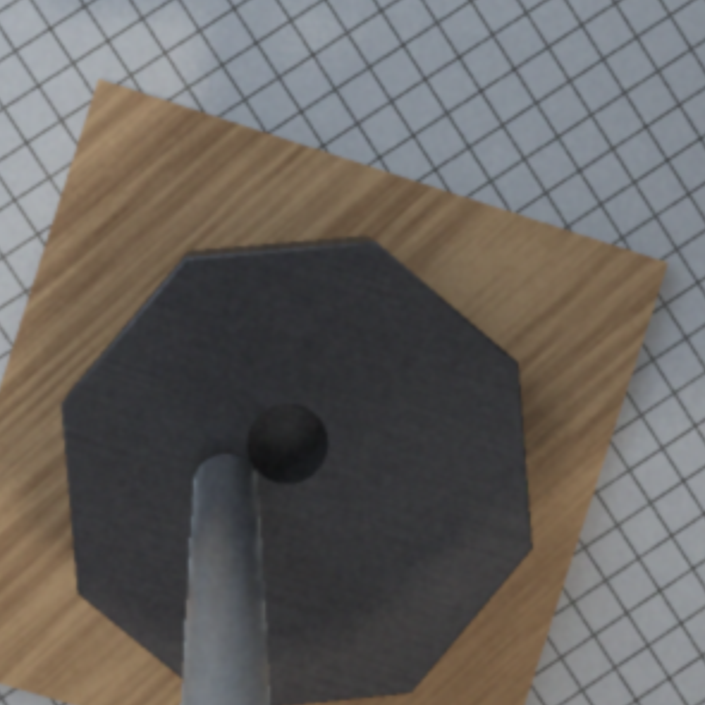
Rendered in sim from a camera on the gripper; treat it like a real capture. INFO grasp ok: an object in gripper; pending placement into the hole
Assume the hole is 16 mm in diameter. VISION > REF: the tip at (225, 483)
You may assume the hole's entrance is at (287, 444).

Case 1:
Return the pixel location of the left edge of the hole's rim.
(246, 444)
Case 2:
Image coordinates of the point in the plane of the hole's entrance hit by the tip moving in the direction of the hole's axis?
(225, 479)
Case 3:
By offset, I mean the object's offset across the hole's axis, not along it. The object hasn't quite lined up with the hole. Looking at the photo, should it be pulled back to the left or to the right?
It should be pulled back to the right.
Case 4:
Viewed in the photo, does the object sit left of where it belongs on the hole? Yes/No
Yes
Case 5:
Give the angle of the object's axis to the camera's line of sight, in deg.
25.9°
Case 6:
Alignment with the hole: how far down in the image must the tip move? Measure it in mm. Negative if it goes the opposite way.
-7
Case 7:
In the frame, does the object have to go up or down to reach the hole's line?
It has to go up in the frame.
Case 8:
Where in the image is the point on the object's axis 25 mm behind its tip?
(225, 548)
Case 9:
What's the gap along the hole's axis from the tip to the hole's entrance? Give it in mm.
Can't tell exactly when looking along the axis: roughly 0 to 16 mm. A look from the side would help.
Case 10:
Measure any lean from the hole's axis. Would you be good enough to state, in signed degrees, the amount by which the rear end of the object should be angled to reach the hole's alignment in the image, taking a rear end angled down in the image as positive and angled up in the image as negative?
-10.4°
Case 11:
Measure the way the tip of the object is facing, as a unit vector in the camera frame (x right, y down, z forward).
[-0.05, -0.21, 0.98]
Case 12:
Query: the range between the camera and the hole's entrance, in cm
24.6 cm
